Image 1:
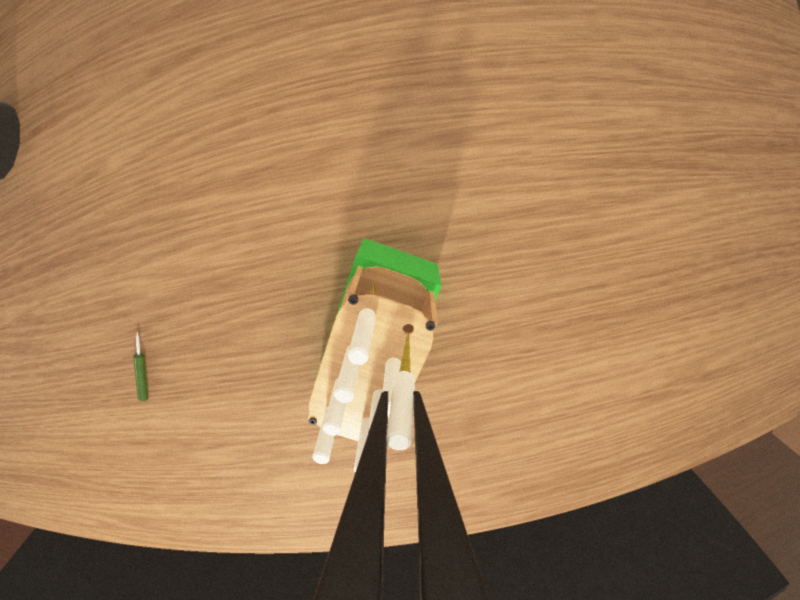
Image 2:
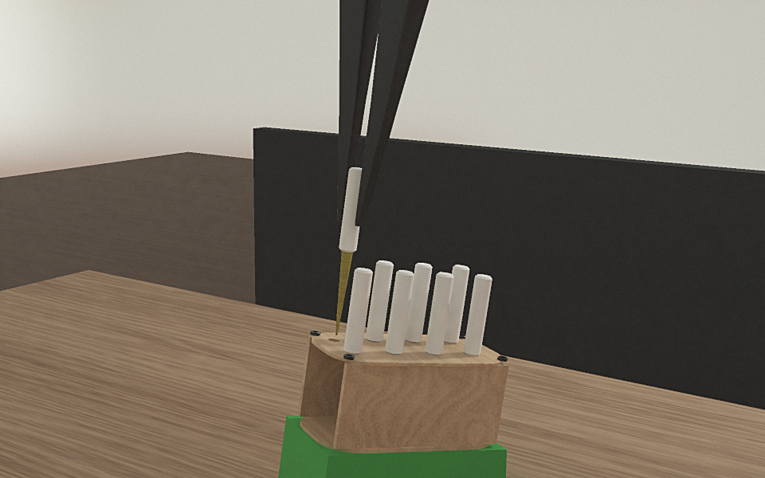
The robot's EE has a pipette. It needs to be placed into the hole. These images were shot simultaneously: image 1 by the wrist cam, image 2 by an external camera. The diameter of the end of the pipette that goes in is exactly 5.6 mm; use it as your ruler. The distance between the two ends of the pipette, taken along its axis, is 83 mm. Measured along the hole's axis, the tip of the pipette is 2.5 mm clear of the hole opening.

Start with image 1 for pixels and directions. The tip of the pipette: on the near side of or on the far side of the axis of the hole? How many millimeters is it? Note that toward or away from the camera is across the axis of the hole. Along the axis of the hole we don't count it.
Far side, 1.3 mm
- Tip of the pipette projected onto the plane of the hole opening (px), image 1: (408, 331)
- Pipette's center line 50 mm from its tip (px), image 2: (349, 236)
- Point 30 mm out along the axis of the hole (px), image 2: (341, 280)
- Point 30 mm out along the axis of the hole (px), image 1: (407, 360)

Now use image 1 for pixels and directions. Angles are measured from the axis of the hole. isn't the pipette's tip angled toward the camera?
no

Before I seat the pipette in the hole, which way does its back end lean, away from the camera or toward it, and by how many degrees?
Toward the camera, by 2 degrees.
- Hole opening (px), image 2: (333, 340)
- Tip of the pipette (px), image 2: (336, 335)
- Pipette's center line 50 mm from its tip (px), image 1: (403, 388)
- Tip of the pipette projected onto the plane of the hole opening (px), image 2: (335, 339)
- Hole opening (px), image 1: (408, 329)
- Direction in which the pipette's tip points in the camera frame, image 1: [0.06, -0.36, 0.93]
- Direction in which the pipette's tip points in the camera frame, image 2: [-0.13, 0.97, 0.19]
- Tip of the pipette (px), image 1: (408, 333)

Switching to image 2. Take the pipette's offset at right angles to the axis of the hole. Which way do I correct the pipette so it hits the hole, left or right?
left

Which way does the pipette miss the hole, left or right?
right
